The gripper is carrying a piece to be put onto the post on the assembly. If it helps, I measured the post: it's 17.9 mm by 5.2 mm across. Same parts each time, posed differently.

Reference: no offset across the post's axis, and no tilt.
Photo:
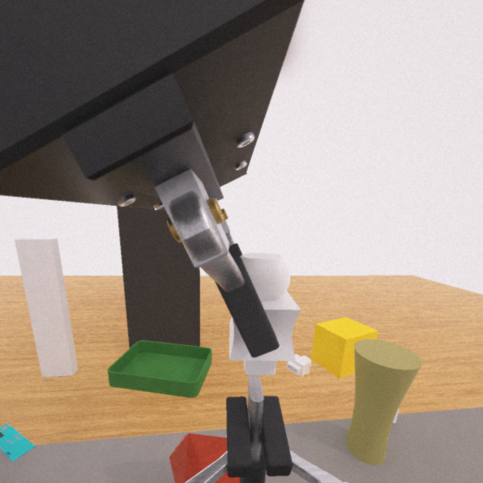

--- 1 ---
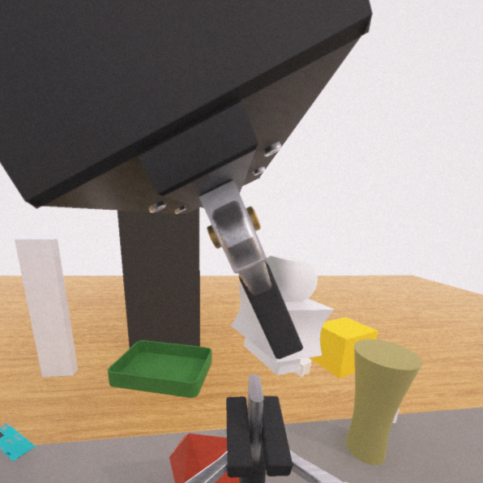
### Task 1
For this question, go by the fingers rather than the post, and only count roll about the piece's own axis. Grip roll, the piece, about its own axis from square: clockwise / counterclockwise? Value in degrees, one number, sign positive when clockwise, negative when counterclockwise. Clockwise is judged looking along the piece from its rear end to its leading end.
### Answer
-29
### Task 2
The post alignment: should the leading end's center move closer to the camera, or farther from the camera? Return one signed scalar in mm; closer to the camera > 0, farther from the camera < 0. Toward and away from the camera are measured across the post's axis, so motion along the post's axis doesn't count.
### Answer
2.9
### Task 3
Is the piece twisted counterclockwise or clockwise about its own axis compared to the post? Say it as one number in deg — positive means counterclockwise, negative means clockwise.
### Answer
29
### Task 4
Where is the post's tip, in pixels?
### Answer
(255, 387)
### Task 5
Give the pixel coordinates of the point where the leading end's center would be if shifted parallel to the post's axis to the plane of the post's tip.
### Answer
(267, 384)
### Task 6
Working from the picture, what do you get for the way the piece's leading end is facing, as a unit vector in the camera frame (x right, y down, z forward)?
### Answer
[-0.16, 0.96, 0.22]

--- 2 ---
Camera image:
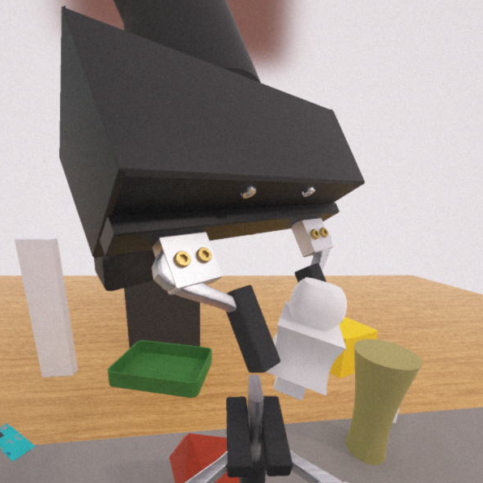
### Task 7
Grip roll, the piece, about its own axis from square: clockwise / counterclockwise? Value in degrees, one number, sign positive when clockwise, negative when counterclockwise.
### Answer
-30
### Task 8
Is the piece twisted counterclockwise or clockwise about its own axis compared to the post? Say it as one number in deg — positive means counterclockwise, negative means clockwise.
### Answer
-17
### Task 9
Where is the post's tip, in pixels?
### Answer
(255, 387)
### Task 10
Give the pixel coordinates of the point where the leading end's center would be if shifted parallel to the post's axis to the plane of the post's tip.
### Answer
(288, 387)
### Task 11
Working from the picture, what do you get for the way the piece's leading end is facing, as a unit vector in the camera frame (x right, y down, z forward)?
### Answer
[-0.23, 0.93, 0.29]

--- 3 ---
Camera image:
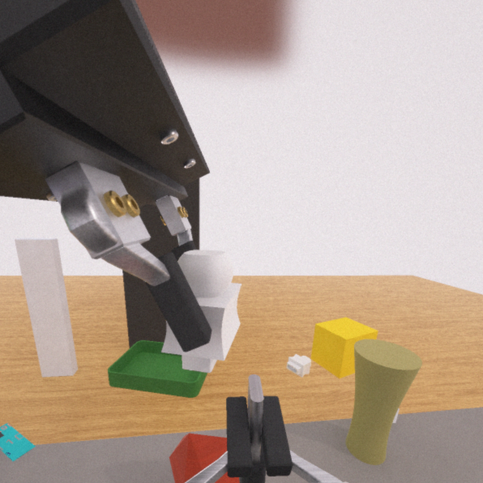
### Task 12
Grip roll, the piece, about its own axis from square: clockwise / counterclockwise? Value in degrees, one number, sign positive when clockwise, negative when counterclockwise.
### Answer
12
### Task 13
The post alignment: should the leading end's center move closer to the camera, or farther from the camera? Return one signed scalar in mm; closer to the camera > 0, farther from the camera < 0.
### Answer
0.2
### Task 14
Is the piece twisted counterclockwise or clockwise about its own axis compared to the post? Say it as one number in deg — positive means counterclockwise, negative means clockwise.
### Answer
-12
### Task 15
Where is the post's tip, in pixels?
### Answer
(255, 387)
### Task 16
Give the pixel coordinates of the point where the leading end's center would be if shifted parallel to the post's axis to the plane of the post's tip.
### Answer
(206, 386)
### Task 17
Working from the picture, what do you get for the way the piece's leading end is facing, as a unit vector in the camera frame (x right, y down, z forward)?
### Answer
[-0.02, 0.96, 0.27]

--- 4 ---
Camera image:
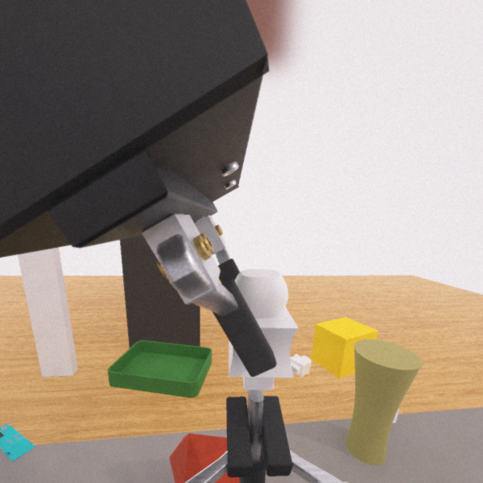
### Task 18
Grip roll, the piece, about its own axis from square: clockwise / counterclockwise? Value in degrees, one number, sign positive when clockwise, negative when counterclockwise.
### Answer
0
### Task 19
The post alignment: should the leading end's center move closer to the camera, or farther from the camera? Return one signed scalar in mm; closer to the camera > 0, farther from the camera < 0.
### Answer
-0.1
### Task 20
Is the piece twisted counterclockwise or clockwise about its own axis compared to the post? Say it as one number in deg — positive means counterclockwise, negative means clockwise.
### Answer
0
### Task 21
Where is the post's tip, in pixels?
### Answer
(255, 387)
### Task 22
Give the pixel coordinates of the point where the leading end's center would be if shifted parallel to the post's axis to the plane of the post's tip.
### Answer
(255, 387)
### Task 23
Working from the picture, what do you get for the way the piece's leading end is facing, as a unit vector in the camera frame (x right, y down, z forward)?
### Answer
[-0.01, 0.96, 0.27]

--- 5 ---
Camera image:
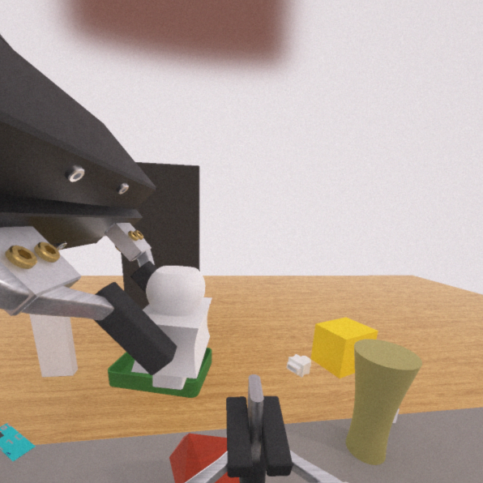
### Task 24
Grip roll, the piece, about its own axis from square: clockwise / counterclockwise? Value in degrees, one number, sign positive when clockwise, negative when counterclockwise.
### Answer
6
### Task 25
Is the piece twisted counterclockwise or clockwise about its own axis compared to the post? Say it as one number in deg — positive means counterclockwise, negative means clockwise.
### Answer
-3
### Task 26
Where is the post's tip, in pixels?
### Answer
(255, 387)
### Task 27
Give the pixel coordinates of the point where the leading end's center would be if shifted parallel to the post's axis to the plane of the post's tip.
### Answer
(176, 387)
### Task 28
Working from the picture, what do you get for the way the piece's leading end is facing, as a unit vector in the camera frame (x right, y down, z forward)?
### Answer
[-0.07, 0.96, 0.27]

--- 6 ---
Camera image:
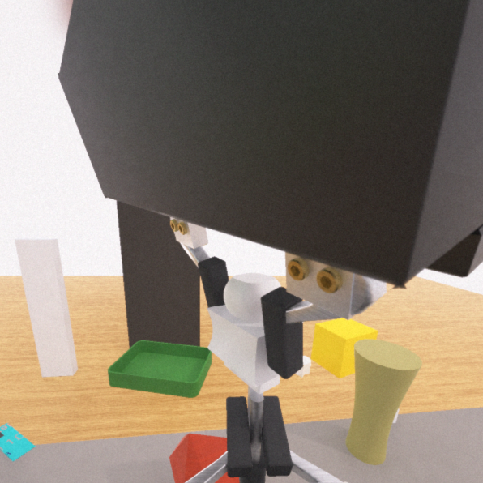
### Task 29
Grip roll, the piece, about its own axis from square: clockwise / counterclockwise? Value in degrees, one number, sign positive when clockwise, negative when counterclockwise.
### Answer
-1
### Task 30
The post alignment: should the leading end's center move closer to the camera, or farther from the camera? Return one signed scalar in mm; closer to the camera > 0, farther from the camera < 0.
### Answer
0.8
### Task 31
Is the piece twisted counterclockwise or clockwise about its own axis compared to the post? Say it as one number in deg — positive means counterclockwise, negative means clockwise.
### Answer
36
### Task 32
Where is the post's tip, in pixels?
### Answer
(255, 387)
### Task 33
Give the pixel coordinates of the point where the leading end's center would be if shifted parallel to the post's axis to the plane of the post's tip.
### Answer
(249, 385)
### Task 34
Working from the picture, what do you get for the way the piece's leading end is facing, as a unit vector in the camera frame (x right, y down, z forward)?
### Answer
[-0.01, 0.96, 0.29]

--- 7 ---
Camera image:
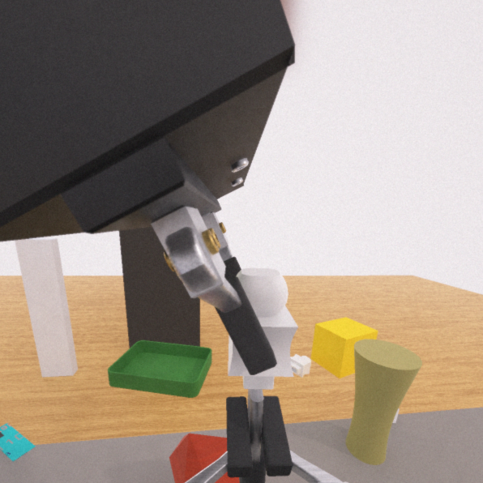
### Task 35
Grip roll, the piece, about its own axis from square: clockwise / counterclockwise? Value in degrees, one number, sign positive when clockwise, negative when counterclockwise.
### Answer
0
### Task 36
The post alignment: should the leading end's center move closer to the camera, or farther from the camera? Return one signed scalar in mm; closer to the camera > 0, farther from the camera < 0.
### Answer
-0.3
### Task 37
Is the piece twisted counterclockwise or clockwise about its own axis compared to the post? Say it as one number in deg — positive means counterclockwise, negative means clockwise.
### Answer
0
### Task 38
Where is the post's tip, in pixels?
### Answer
(255, 387)
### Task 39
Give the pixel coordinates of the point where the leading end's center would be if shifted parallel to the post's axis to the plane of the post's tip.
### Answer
(254, 387)
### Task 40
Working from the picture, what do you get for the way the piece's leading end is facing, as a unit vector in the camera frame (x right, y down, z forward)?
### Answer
[-0.01, 0.96, 0.27]
